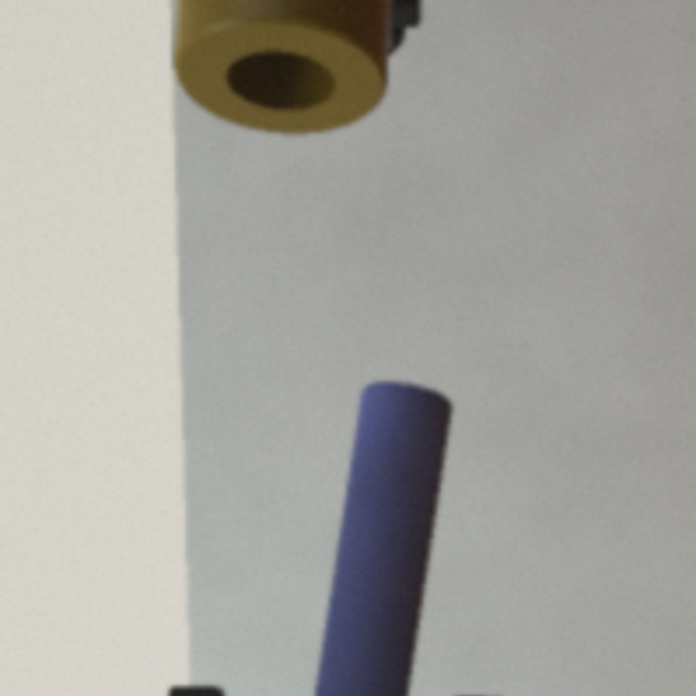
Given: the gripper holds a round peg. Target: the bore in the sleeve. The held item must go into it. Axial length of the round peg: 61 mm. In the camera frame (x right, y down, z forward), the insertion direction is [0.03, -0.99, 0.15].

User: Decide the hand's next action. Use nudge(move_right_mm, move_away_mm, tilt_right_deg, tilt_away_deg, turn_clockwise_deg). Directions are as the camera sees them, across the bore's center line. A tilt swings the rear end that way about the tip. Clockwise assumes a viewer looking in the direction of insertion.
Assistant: nudge(-13.3, -5.7, 6, -7, 0)

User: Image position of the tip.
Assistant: [408, 394]

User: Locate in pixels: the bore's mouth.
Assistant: [281, 81]

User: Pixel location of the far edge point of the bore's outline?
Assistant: [281, 110]

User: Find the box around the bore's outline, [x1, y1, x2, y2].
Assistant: [226, 51, 335, 110]

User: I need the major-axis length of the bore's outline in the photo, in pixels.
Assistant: 110 px

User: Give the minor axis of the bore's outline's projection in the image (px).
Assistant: 58 px

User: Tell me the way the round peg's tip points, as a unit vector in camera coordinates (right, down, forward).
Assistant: [0.15, -0.99, 0.04]

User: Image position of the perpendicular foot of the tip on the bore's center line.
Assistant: [267, 362]

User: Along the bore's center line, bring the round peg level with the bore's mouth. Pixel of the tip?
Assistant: [417, 122]

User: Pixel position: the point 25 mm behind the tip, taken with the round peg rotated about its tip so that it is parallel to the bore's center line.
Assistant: [398, 647]
